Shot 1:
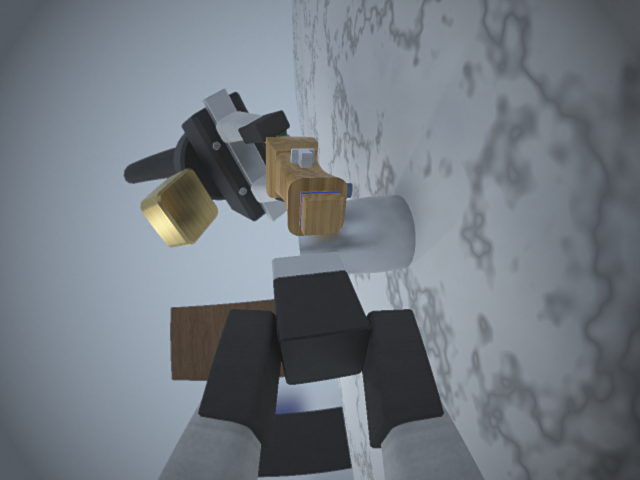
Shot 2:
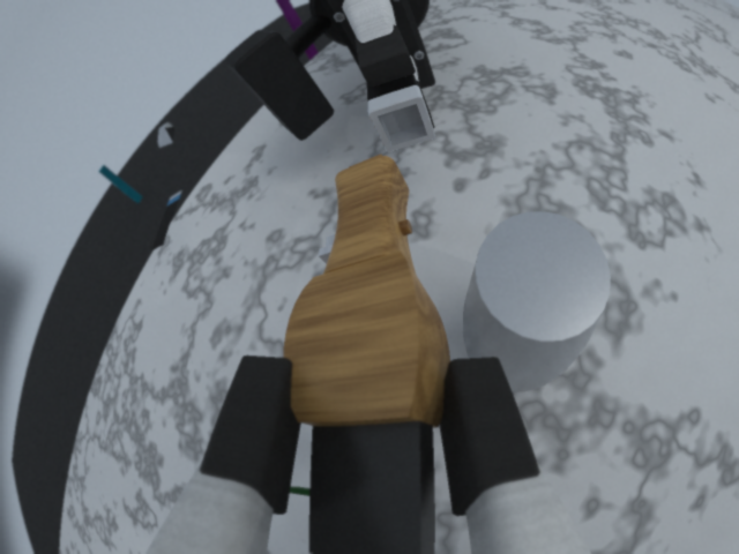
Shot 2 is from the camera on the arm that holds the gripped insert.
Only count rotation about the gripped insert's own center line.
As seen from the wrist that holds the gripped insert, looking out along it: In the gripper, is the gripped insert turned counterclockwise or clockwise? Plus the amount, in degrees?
26° counterclockwise
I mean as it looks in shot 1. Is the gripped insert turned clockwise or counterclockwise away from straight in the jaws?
clockwise
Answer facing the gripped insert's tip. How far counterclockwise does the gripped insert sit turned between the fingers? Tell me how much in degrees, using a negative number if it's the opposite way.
-26
